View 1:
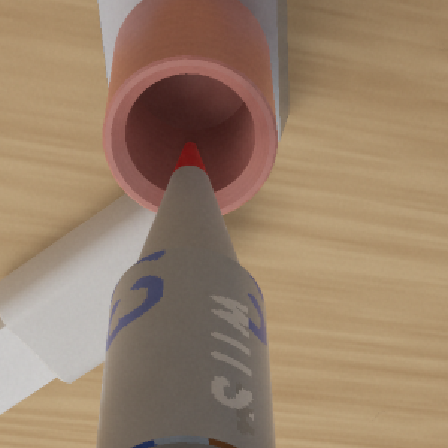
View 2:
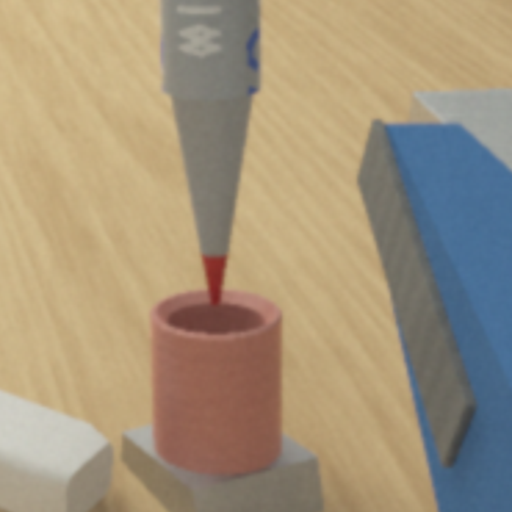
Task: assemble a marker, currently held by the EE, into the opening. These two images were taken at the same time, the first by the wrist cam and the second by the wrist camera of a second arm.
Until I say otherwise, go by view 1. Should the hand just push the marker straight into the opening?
Yes. It's lined up and straight, so guide it straight in.
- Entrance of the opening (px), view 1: [190, 142]
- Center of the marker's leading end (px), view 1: [190, 148]
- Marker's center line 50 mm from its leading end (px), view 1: [187, 345]
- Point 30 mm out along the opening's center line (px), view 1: [188, 246]
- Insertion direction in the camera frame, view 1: [-0.04, -0.66, 0.75]
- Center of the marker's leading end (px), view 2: [215, 303]
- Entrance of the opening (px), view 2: [215, 311]
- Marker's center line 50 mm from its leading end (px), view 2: [211, 56]
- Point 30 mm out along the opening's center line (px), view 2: [213, 166]
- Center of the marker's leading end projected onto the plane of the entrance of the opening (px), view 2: [215, 311]
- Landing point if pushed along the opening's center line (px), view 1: [190, 142]
